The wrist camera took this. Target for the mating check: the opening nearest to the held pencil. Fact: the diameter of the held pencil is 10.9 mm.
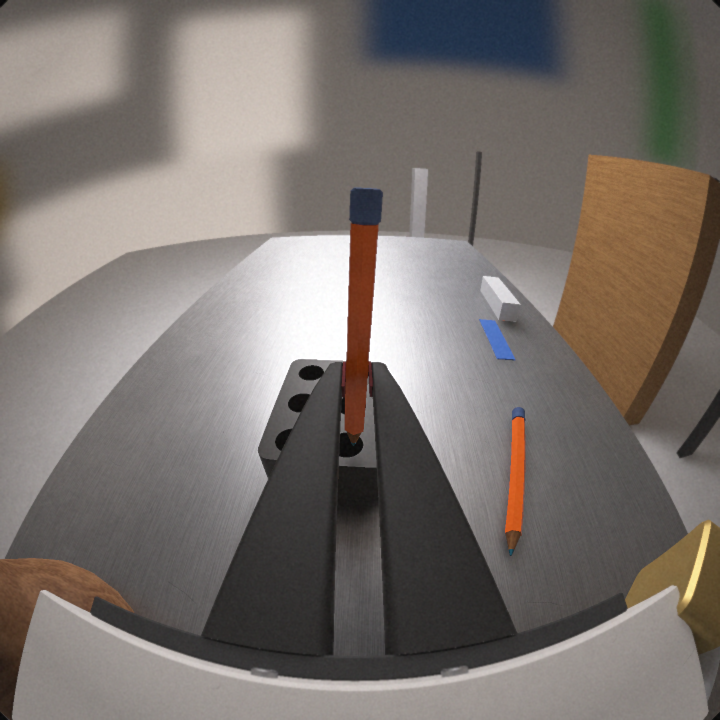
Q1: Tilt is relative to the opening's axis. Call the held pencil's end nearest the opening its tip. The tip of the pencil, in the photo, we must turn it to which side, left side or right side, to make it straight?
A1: right

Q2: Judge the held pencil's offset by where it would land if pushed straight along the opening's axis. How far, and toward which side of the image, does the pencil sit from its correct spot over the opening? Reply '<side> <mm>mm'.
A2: right 3.6mm

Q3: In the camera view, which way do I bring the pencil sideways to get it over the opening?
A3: To the left

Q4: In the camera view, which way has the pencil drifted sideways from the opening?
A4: To the right

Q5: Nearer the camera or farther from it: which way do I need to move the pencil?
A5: Farther from it.
